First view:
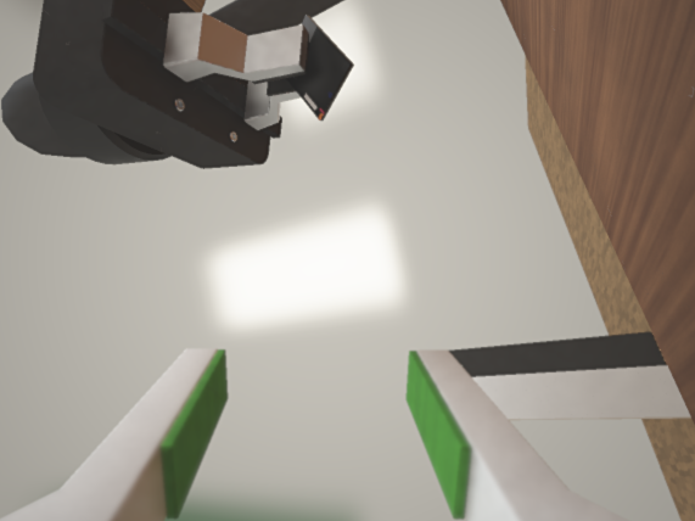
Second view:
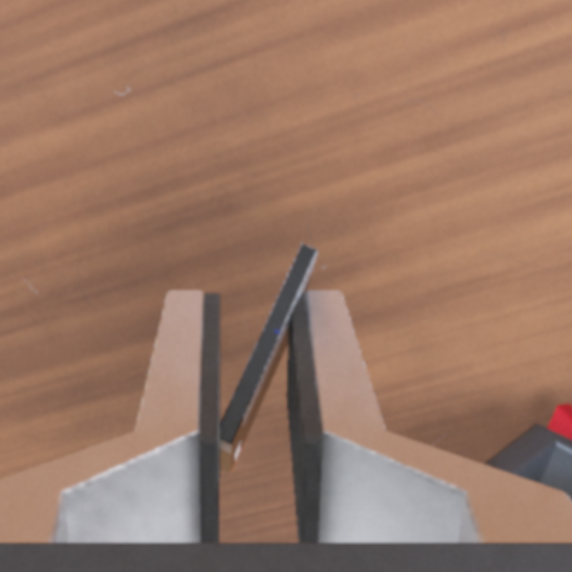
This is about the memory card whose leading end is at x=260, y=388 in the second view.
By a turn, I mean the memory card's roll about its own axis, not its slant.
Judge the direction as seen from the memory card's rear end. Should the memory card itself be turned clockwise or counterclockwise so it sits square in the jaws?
Counterclockwise

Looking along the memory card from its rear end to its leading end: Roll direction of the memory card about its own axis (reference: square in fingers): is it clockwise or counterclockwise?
Clockwise

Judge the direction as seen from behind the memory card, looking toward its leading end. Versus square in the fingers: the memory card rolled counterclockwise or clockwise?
Clockwise

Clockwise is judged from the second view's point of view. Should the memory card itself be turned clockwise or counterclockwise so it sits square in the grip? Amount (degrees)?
25° counterclockwise
